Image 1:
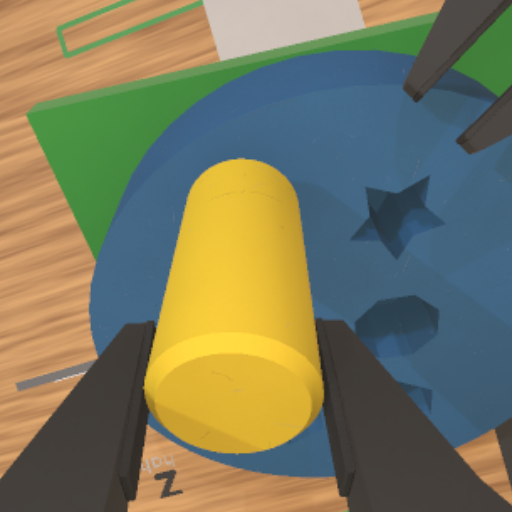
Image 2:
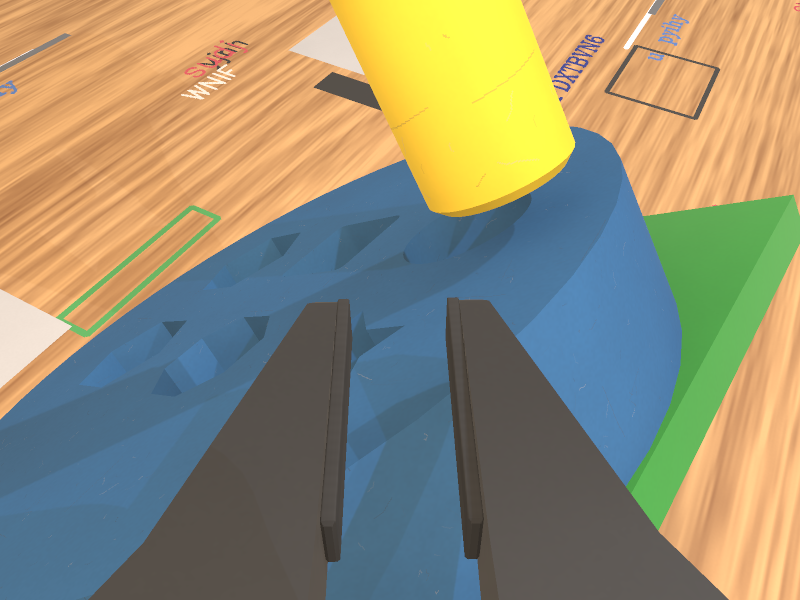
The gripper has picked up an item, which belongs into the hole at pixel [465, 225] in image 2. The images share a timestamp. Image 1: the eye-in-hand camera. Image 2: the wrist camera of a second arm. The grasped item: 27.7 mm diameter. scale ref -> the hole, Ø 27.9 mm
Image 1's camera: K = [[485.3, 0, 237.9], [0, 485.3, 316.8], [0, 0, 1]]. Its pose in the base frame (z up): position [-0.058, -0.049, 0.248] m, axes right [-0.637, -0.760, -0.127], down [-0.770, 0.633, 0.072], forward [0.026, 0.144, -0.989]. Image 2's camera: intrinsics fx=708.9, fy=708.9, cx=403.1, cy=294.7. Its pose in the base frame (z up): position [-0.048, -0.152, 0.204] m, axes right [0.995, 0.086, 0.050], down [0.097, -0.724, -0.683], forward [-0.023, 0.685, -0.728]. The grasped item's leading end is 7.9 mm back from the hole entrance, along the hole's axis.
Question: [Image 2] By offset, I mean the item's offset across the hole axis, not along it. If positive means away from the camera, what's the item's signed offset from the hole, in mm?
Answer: -12 mm

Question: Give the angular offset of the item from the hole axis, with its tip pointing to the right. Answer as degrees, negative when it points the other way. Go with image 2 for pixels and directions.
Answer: -1

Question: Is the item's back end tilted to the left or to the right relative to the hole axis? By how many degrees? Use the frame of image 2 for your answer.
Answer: 1° right

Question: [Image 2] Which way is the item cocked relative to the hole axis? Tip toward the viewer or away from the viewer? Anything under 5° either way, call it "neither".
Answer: neither
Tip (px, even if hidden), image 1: (242, 209)
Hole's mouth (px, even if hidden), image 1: (244, 245)
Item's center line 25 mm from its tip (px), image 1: (239, 267)
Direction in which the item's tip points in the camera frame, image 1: [0.03, -0.65, 0.76]
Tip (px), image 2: (503, 183)
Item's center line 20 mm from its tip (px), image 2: (457, 77)
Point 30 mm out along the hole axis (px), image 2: (397, 85)
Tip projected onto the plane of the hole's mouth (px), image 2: (521, 221)
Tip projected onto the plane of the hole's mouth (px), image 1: (242, 194)
